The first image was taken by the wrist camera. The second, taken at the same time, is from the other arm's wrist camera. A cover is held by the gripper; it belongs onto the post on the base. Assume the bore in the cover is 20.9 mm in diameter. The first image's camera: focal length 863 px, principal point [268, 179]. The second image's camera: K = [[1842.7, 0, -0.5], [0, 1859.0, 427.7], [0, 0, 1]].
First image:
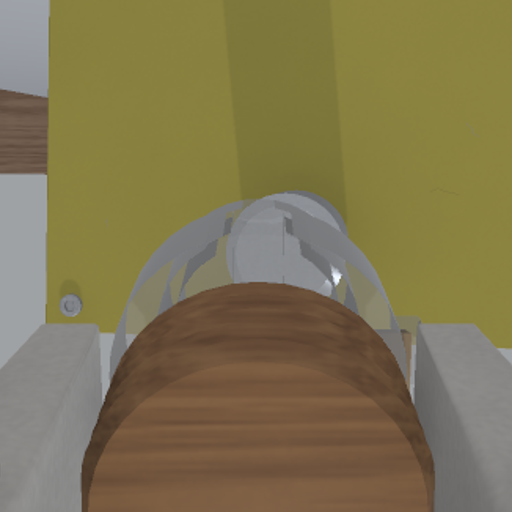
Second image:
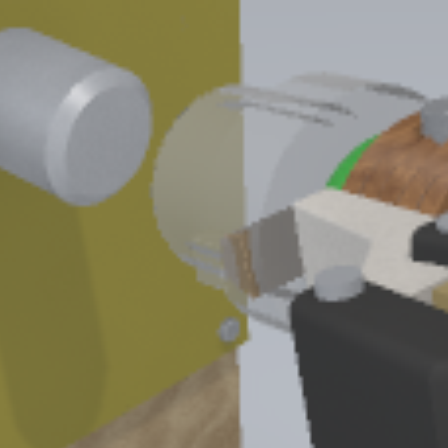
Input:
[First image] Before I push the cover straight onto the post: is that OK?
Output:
Not yet. Tilt the cover's rear end 7° to the left and 13° toward the top of the picture, pivoting on its leading end. Move the cover 1.4 mm to the right and 1.8 mm toward the top of the picture. Then slide it straight on.
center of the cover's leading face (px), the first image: [258, 283]
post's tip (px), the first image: [284, 254]
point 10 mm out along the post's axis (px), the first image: [277, 261]
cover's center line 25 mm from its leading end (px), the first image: [258, 361]
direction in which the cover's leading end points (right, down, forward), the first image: [-0.01, -0.23, 0.97]
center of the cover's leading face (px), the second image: [228, 179]
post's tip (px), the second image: [109, 142]
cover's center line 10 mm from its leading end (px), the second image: [273, 192]
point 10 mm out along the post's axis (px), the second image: [156, 164]
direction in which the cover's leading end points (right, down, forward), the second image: [-0.48, -0.28, 0.83]
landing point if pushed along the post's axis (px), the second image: [115, 126]
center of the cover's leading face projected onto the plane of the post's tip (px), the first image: [276, 265]

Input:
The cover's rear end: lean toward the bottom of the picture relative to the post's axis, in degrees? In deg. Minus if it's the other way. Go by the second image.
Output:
-5

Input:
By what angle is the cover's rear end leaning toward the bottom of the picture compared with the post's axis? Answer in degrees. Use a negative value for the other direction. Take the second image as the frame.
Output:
-5
